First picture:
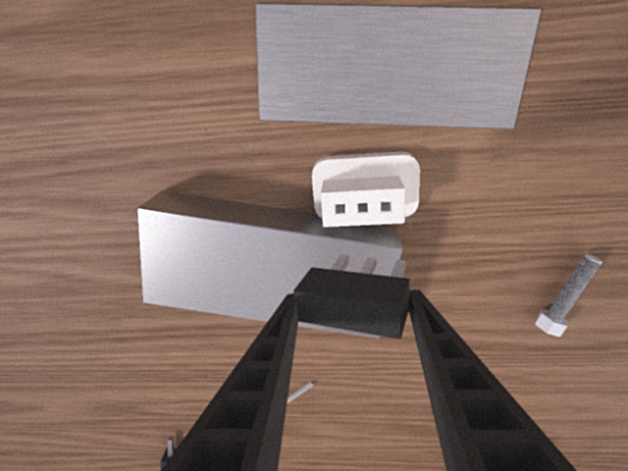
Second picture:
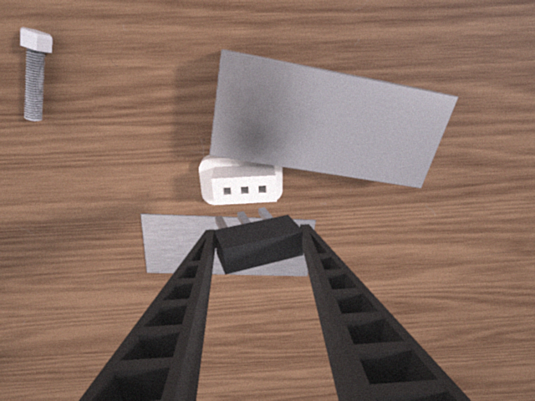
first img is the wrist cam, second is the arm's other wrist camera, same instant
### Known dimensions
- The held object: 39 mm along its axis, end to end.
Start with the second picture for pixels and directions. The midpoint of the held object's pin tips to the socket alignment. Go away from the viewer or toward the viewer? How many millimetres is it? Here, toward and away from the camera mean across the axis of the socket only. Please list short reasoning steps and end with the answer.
The second picture: leading end at (240,214), socket at (244,190)
The first picture: leading end at (372,261), socket at (363,208)
Let g be the gap along the axis, d the offset away from the second picture's camera, and s the offset to the right in the second picture
s ≈ -2.0 mm
In the second picture it looks 13.0 mm out along the axis: 0.4 g + 0.92 d + 0.01 s = 13.0
In the first picture it looks 22.6 mm out along the axis: 0.34 g - 0.92 d - 0.19 s = 22.6
Solving: g = 47.6 mm, d = -6.6 mm
Answer: away, 6.6 mm
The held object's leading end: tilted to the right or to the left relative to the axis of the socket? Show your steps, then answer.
Leading end at (240,214)
30 mm back along its center line: (258,242)
If it were straight, that would be at (239,245)
The difference has a component of 19.4 px to the right
At about 2.19 px/mm, that's 19.4 / 2.19 = 8.9 mm
Its back end leans asin(8.9 / 30) = 17° that way, so its leading end points to the left
Answer: left
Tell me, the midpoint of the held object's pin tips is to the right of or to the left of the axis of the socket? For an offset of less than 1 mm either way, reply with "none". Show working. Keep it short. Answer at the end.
Leading end at (240,214), socket at (244,190)
Gap along the axis ≈ 47.6 mm
Pushed straight in, it lands at (242,181)
Its miss has a component of 2.9 px to the left
Scale that way ≈ 1.49 px/mm
Offset = 2.9 / 1.49 = 1.9 mm
Answer: left
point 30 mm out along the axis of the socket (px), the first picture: (366,230)
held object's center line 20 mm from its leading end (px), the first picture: (359,285)
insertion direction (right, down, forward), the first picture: [0.07, -0.40, 0.91]
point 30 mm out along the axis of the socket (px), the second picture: (244,210)
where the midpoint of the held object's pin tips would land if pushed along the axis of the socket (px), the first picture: (365,219)
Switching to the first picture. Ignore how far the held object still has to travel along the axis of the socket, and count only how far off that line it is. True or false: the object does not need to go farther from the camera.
True
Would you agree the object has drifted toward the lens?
No
